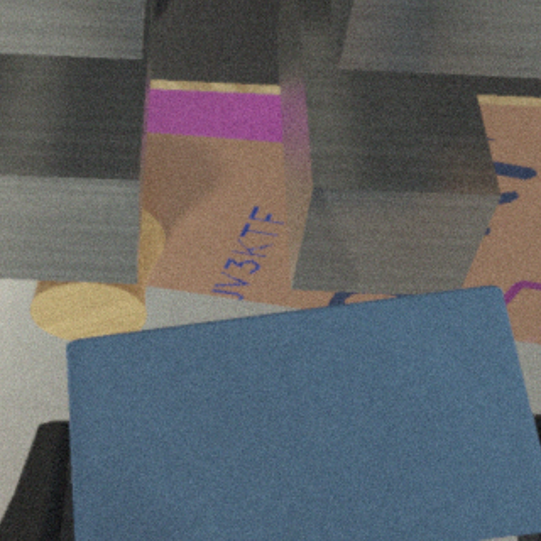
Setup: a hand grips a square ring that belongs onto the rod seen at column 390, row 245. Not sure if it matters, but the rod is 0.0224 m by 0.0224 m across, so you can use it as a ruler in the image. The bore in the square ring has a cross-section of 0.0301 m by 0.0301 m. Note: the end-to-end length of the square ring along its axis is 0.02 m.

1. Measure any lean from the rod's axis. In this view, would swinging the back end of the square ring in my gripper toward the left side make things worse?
No
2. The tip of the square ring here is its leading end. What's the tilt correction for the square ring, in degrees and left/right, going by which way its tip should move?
4.3° right
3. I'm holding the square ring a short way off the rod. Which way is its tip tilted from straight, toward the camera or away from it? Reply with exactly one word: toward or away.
toward
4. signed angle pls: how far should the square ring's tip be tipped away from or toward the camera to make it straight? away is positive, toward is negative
+18.9°
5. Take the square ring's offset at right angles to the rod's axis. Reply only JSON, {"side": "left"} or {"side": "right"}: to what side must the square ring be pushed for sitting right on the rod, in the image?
{"side": "right"}
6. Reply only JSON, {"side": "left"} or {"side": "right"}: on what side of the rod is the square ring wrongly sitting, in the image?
{"side": "left"}
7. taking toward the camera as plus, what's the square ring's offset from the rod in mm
+11.2 mm
